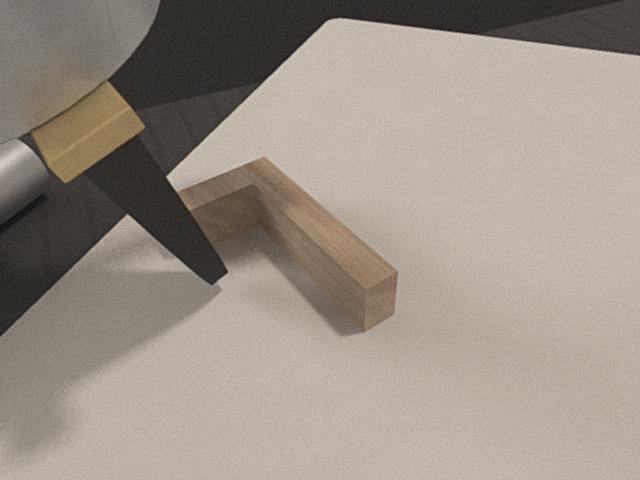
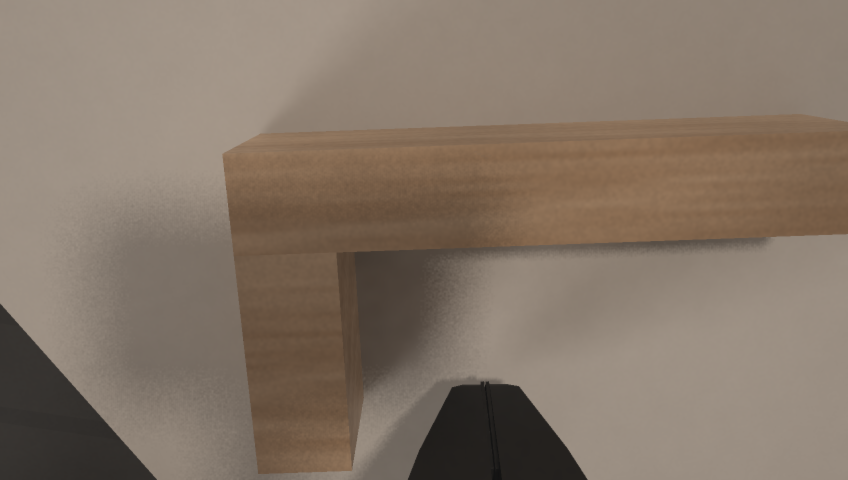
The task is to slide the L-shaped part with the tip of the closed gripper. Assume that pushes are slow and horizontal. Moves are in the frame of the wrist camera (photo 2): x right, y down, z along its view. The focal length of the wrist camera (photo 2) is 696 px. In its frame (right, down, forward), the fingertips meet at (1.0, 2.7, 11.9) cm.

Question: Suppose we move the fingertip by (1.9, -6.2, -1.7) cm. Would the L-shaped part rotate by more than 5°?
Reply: Yes
